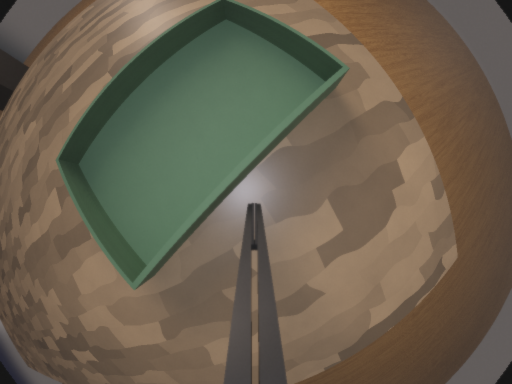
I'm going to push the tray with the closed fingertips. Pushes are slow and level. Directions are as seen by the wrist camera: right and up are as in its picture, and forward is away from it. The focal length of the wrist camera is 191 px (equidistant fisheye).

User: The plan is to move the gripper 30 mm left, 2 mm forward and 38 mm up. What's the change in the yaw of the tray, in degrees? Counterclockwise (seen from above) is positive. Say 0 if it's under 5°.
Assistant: 0
